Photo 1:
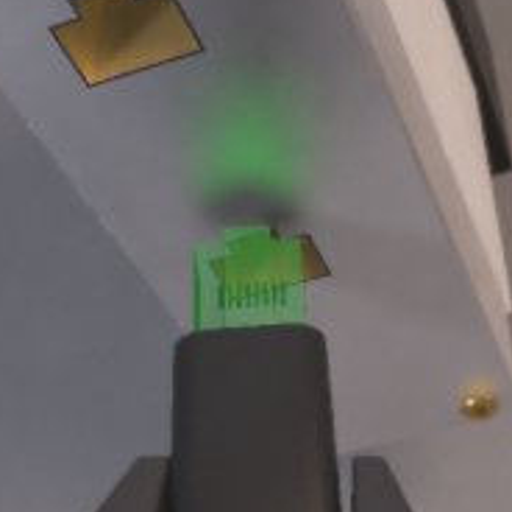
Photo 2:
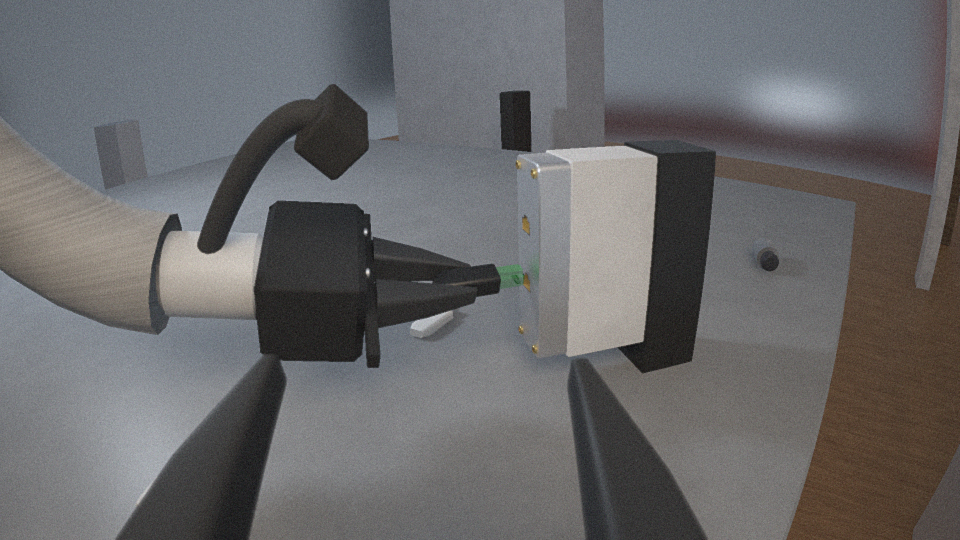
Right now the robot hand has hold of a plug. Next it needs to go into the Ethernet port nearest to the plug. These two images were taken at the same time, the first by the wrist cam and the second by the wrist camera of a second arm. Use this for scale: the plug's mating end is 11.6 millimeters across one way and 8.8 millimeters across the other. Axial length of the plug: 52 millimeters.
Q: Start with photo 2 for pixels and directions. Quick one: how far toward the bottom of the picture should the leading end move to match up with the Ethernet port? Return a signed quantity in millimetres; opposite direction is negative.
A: 5.3

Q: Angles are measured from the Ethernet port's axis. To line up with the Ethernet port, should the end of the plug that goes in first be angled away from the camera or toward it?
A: toward

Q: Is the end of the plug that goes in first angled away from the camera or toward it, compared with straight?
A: away

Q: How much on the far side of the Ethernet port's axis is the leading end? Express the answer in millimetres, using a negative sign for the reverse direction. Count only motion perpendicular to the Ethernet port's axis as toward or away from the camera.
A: -2.3

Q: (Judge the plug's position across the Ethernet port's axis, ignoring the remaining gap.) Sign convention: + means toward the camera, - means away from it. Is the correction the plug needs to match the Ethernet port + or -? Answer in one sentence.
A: The correction is -.

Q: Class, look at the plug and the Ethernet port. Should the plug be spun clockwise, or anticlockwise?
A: anticlockwise

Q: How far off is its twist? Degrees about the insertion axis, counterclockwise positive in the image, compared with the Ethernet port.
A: -19

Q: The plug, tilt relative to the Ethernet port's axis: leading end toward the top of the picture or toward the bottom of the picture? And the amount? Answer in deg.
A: 0°

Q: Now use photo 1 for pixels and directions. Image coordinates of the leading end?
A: (249, 260)

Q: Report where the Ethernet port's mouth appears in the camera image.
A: (270, 268)

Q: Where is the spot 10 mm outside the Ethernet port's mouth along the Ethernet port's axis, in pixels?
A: (269, 335)

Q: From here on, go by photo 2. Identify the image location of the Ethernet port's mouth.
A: (526, 282)

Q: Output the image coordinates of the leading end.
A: (520, 274)

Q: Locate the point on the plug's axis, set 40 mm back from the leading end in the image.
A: (454, 284)

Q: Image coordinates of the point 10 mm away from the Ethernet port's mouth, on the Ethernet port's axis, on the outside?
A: (510, 285)

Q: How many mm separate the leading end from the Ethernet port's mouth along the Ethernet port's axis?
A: 3.6 mm

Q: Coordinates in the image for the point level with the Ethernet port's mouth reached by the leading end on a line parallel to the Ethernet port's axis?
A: (526, 273)

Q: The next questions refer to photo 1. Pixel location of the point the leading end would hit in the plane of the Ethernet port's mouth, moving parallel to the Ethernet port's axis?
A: (250, 236)

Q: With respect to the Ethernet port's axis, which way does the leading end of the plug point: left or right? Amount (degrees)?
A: Left, 2°
